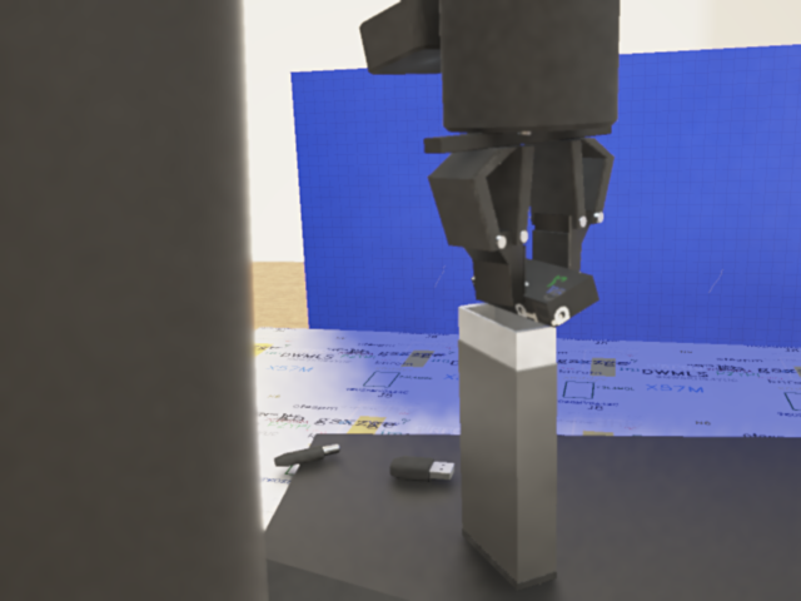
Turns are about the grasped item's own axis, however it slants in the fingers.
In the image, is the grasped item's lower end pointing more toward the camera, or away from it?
Away
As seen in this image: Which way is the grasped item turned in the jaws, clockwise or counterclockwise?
Clockwise
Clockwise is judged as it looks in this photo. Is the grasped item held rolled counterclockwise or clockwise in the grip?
Clockwise
